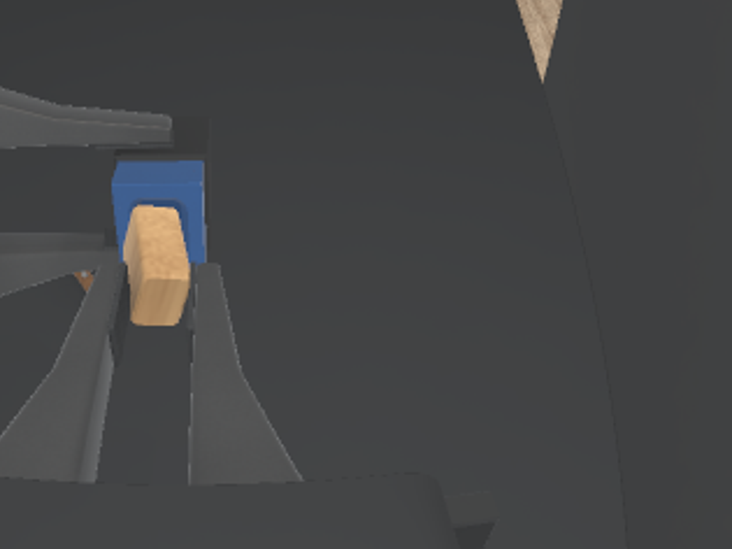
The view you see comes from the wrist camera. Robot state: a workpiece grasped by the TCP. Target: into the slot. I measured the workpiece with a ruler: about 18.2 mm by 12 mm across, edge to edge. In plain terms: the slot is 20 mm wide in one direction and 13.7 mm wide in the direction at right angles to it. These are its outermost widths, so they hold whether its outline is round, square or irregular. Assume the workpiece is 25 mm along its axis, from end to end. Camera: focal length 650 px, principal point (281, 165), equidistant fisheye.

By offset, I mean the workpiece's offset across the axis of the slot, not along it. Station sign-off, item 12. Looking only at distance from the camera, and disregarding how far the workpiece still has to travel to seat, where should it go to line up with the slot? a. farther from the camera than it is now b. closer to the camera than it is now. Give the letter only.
a
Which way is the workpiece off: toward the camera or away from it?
Toward the camera, 12.3 mm.
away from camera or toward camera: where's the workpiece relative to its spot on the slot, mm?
toward camera, 12.3 mm
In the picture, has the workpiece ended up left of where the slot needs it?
Yes
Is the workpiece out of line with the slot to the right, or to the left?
left
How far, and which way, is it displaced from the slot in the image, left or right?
2.8 mm left
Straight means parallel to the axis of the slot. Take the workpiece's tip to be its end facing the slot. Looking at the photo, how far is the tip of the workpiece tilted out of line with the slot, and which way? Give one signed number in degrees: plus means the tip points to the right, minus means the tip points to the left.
-13°
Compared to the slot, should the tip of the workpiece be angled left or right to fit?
Right.
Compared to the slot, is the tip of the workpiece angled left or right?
Left.
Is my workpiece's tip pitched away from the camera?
No.
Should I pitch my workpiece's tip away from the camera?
Yes.
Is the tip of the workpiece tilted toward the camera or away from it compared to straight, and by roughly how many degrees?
Toward the camera, 9°
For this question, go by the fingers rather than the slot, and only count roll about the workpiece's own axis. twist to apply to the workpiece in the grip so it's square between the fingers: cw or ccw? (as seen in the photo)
ccw
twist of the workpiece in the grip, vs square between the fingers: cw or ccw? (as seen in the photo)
cw
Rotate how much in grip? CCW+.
+17°
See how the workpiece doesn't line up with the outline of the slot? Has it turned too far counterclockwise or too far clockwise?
clockwise
